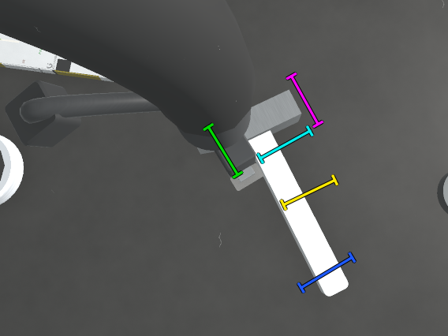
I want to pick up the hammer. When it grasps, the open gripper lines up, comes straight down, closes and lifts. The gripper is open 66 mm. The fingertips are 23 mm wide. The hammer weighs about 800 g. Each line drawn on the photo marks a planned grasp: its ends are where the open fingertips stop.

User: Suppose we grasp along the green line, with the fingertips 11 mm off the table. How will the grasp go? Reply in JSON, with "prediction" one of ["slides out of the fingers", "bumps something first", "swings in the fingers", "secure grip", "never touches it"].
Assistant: {"prediction": "swings in the fingers"}
